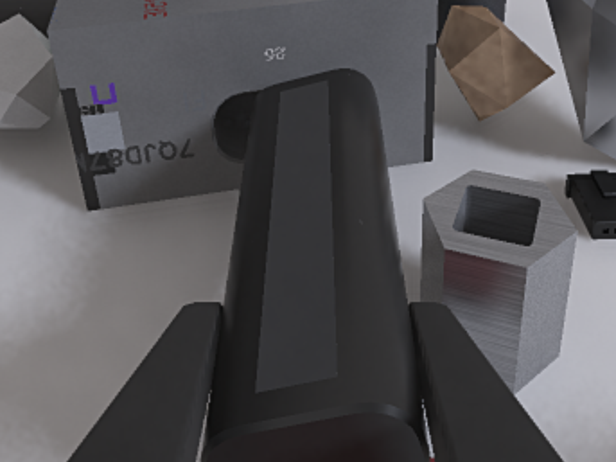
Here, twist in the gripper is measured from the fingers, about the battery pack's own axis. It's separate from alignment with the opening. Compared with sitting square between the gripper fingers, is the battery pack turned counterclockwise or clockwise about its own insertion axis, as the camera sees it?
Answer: Counterclockwise
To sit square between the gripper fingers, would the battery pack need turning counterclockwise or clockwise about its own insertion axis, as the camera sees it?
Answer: Clockwise
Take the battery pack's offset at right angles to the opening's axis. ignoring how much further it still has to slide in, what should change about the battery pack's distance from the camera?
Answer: make it farther
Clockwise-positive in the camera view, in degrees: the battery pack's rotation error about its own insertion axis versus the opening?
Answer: -13°
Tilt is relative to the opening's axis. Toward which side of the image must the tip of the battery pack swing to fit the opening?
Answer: Left
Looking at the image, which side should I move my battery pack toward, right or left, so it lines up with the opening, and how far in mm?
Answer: Left, 10 mm
